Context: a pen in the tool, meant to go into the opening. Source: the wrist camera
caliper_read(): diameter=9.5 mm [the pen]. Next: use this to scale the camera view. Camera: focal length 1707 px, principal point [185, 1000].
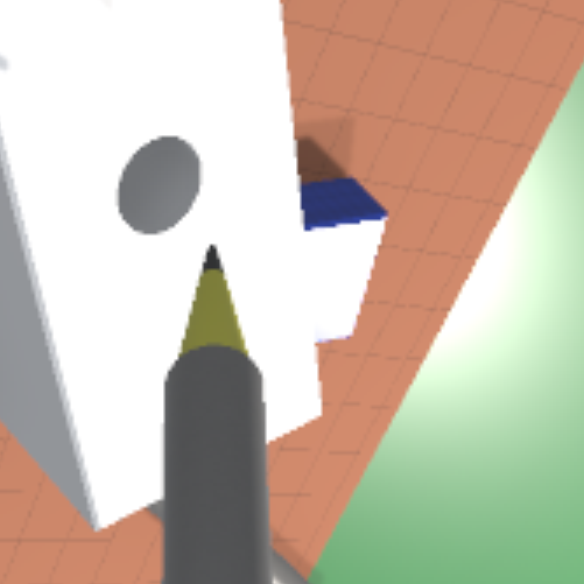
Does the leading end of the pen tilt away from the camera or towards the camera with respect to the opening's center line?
away

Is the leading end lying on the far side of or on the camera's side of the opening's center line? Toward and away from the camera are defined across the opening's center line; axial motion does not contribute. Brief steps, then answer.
Leading end at [212, 249], opening at [159, 186]
Gap along the axis ≈ 13.7 mm
Pushed straight in, it lands at [147, 190]
Its miss has a component of 7.7 px towards the camera
Scale that way ≈ 7.7 px/mm
Offset = 7.7 / 7.7 = 1.0 mm
Answer: camera's side

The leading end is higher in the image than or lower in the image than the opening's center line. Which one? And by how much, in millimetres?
1.1 mm lower

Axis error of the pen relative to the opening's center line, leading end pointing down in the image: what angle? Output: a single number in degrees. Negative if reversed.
-24

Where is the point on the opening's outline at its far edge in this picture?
[188, 212]

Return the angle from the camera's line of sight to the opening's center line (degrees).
39

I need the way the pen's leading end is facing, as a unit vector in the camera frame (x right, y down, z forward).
[0.00, -0.83, 0.56]

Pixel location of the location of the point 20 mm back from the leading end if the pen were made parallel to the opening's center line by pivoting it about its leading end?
[316, 344]
